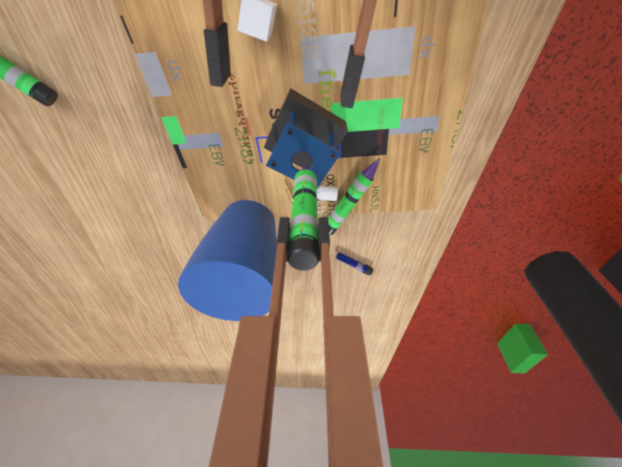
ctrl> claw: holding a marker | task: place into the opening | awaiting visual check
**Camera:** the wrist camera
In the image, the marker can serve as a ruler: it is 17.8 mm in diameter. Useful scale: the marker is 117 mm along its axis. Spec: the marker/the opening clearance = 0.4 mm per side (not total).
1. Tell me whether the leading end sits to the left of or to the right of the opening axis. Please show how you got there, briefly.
Leading end at (306, 165), opening at (302, 161)
Gap along the axis ≈ 2.8 mm
Pushed straight in, it lands at (306, 163)
Its miss has a component of 4.0 px right
Scale that way ≈ 1.14 px/mm
Offset = 4.0 / 1.14 = 3.5 mm
Final answer: Right
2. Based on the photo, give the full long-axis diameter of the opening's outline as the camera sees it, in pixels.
21
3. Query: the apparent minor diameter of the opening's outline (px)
19
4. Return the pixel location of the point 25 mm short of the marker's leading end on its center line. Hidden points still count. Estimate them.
(305, 179)
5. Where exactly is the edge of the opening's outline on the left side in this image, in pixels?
(291, 160)
